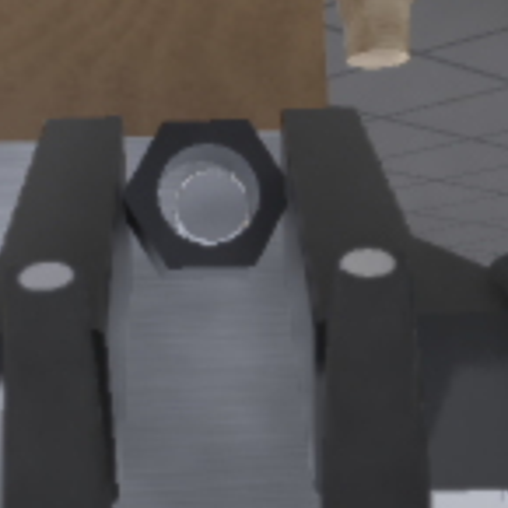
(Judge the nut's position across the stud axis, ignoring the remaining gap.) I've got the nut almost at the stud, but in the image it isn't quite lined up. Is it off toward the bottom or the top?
bottom
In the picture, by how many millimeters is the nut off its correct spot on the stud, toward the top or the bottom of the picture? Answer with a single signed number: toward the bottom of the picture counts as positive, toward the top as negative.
+4.5 mm
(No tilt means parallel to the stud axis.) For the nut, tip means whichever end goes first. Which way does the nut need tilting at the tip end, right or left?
Right
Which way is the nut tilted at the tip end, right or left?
Left
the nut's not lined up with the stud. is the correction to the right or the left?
to the right
